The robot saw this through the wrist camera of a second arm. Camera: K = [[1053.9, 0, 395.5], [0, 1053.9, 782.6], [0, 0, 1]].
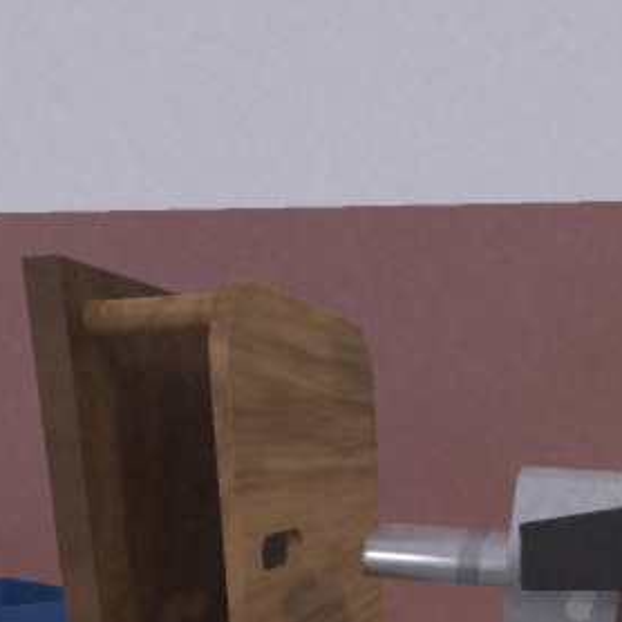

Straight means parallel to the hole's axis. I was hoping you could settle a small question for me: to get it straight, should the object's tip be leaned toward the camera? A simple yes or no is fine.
No
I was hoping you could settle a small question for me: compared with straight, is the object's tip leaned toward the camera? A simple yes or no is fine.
Yes
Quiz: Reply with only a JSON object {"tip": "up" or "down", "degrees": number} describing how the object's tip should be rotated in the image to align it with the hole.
{"tip": "down", "degrees": 5}
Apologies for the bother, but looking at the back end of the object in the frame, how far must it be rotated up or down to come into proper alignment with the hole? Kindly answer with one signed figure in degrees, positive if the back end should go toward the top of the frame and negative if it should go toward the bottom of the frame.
+5°
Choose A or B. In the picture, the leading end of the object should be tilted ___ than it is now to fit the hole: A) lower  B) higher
A
